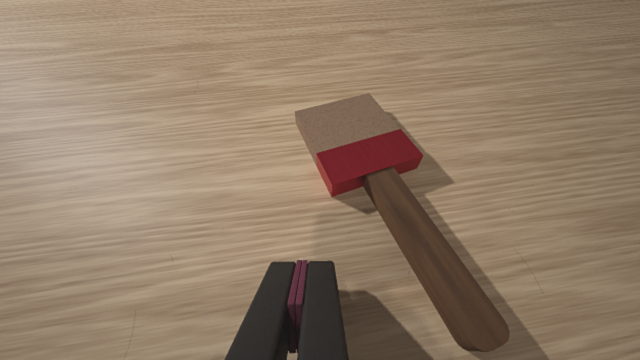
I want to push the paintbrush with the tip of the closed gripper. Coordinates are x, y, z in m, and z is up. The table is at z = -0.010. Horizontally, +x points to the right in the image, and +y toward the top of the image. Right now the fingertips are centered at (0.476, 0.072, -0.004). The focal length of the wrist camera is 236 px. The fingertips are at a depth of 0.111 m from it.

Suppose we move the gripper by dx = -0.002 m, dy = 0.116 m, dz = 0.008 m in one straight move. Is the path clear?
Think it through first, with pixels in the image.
Path of the gripper's tip: (302, 277) to (305, 107)
Height above the table: 0.006 m to 0.014 m
After 0.049 m, a finger hits the paintbrush at (329, 180).
Answer: No.

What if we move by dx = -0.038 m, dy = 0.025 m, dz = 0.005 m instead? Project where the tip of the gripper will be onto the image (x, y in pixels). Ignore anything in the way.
(229, 223)

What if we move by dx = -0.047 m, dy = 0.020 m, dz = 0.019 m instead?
(198, 221)

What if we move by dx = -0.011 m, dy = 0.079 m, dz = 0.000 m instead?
(291, 152)

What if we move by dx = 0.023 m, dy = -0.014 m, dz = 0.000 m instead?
(352, 312)
